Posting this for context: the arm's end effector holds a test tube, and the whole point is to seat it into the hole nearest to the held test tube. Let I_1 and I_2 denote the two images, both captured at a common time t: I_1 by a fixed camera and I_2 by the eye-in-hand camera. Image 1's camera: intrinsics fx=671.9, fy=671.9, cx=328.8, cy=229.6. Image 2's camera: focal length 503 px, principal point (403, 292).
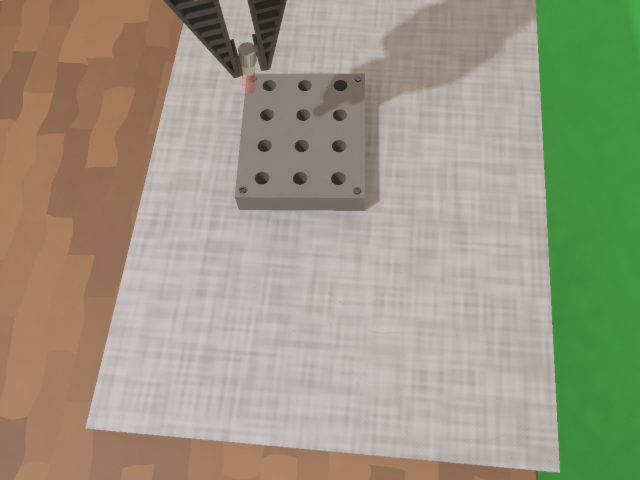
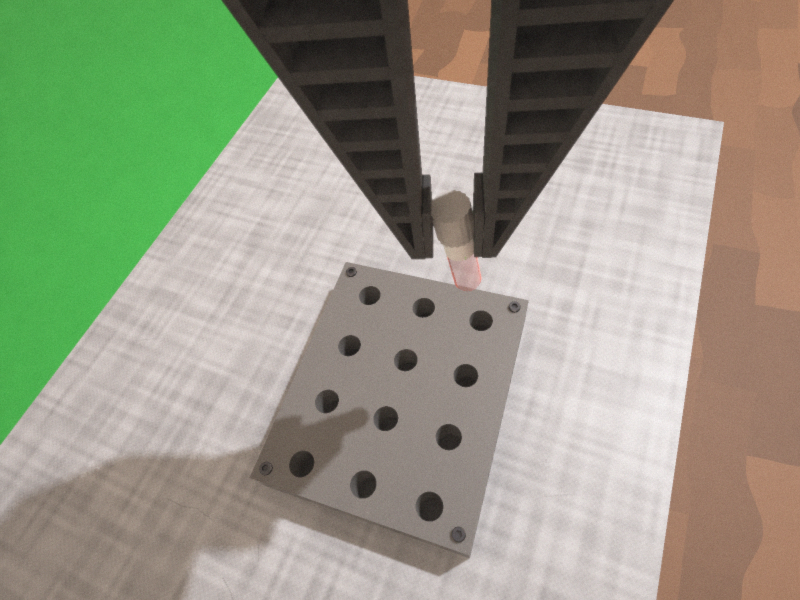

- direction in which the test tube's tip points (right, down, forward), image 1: [-0.08, 0.46, 0.89]
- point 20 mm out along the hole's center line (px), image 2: (464, 357)
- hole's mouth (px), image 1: (264, 145)
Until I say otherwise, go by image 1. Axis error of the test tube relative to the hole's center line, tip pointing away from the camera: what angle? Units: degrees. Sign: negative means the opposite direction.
-0.4
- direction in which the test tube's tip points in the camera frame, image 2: [0.24, 0.50, 0.83]
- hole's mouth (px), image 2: (465, 375)
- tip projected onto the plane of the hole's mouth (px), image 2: (470, 368)
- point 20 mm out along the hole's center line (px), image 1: (261, 130)
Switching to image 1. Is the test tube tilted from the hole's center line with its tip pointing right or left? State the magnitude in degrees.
left, 6.4 deg
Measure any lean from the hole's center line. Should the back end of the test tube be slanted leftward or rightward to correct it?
It should be slanted leftward.
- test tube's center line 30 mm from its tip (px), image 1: (247, 56)
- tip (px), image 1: (248, 88)
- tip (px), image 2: (468, 280)
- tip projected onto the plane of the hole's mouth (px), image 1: (262, 149)
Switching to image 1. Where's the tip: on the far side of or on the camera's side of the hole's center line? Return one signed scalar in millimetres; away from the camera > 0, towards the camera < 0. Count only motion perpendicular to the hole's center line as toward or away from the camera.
-3.3
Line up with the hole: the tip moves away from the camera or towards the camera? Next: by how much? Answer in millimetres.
away, 3.3 mm
